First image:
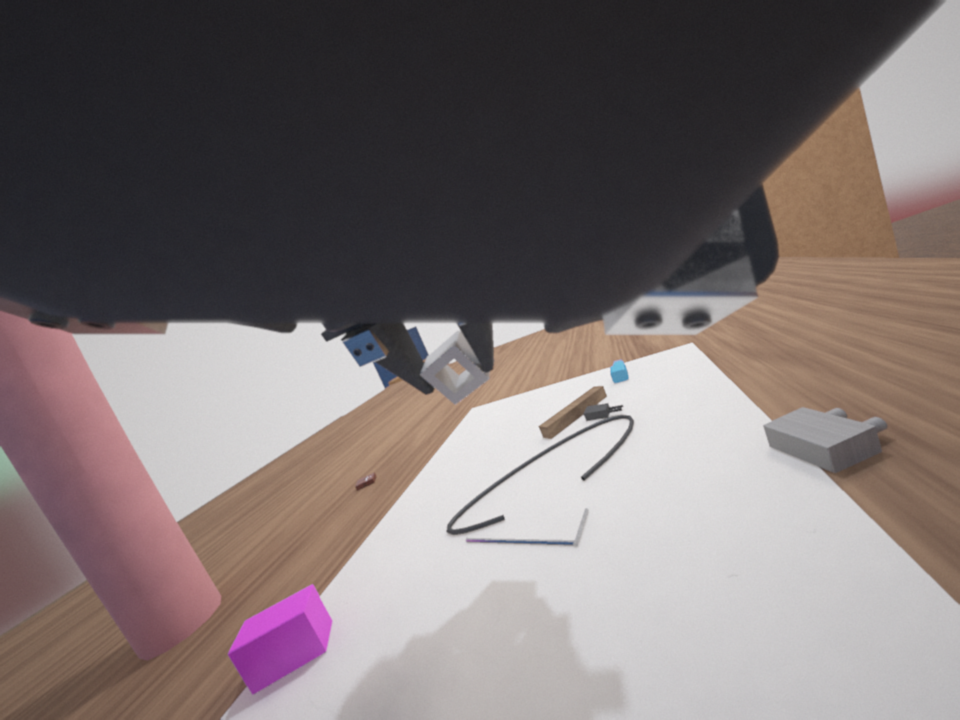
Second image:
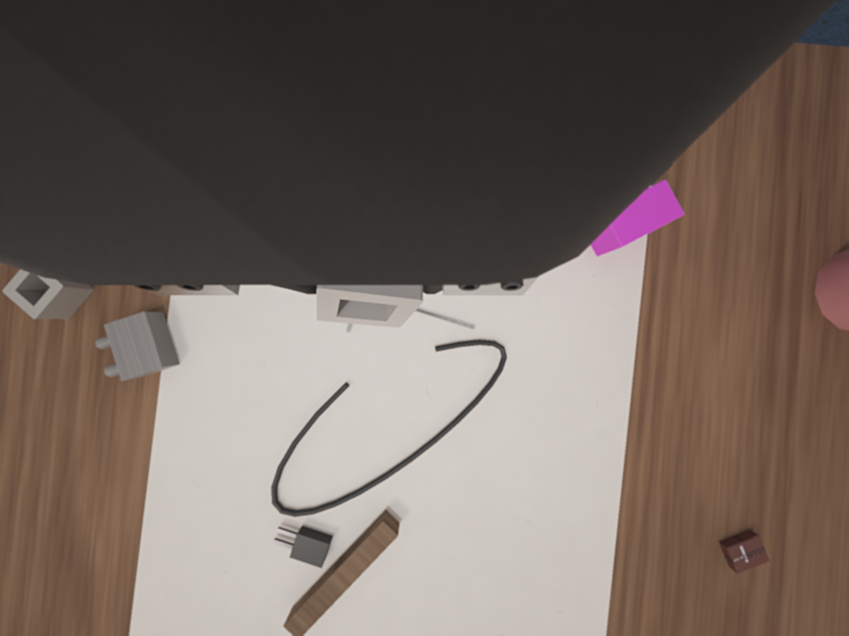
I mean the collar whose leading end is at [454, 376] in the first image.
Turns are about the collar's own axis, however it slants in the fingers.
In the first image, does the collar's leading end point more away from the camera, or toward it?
toward

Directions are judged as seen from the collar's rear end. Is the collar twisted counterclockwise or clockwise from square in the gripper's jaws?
clockwise
